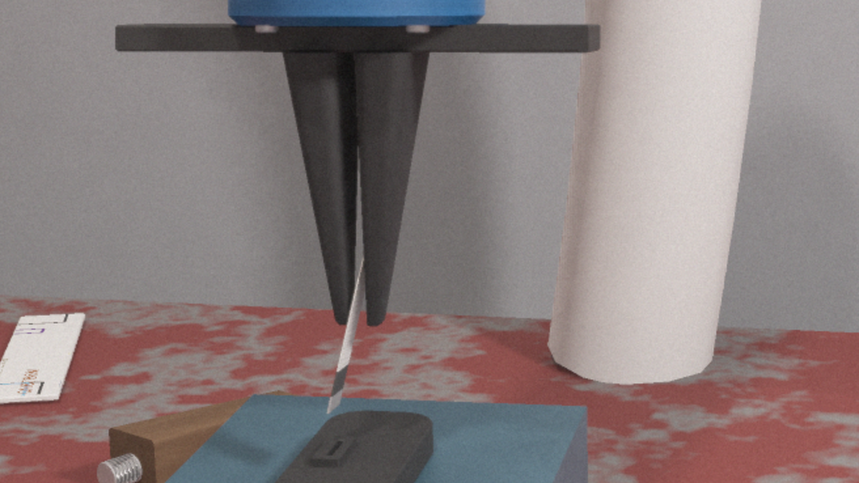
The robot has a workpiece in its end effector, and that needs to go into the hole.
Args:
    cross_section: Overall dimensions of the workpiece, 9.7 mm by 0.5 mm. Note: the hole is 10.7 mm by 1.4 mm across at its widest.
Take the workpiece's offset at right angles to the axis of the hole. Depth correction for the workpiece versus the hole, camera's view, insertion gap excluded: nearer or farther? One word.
nearer

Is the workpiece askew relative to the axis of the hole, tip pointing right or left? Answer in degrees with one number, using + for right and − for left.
-15

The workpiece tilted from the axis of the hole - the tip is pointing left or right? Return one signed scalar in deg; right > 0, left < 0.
-15

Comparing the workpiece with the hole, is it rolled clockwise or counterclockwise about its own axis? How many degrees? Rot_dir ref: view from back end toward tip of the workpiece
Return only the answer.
0°
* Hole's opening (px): [334, 447]
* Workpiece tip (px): [333, 408]
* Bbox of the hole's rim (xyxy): [325, 439, 343, 455]
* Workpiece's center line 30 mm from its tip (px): [361, 284]
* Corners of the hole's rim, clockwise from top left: [337, 439], [343, 439], [331, 455], [325, 455]
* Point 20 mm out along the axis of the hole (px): [330, 363]
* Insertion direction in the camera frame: [0.02, 0.98, 0.21]
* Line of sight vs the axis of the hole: 71°

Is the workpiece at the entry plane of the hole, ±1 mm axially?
No
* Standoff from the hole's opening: 7 mm
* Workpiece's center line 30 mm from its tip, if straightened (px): [327, 282]
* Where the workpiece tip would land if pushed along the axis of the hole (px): [334, 438]
